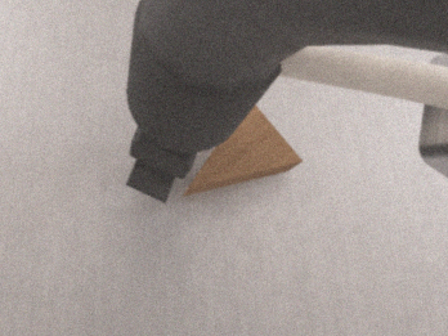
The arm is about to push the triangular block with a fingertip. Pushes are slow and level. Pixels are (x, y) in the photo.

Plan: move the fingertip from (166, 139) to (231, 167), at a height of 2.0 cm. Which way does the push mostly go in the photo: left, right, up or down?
right

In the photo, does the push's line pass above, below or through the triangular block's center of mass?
Below it

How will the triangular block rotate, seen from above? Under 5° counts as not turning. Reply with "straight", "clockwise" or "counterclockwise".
counterclockwise
